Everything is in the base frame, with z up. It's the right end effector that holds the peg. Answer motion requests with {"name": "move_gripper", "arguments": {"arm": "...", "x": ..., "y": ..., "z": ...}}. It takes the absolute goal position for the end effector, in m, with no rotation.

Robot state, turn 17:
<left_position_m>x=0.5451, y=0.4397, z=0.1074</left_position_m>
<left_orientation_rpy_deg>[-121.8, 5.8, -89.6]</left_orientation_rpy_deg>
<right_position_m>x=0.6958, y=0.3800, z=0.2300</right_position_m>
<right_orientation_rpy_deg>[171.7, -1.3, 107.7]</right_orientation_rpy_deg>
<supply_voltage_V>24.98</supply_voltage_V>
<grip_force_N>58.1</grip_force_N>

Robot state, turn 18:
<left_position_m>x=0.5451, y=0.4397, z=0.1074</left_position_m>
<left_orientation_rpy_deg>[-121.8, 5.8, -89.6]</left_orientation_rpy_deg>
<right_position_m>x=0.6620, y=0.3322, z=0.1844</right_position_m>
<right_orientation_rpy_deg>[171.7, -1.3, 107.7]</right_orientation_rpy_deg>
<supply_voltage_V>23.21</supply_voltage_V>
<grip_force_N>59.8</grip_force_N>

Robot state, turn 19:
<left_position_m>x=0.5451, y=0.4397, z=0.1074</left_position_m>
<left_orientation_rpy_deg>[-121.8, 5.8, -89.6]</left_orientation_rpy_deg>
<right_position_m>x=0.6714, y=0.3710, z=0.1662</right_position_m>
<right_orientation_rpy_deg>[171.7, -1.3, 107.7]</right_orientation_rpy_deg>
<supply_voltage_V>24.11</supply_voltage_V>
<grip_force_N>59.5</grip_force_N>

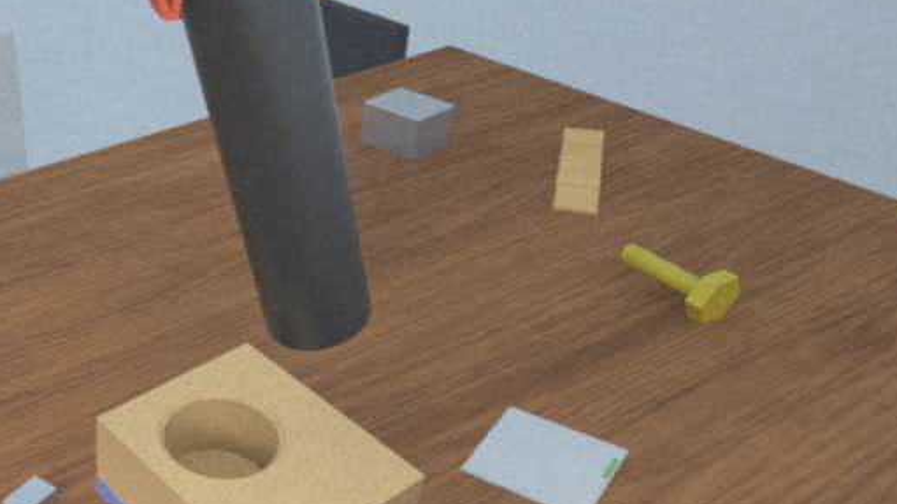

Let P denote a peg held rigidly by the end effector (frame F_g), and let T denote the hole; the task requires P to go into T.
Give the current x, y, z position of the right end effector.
x=0.6714, y=0.3710, z=0.1662
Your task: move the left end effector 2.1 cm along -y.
{"name": "move_gripper", "arguments": {"arm": "left", "x": 0.5451, "y": 0.4187, "z": 0.1074}}
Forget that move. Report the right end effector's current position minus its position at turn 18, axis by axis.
x=0.0094, y=0.0388, z=-0.0182
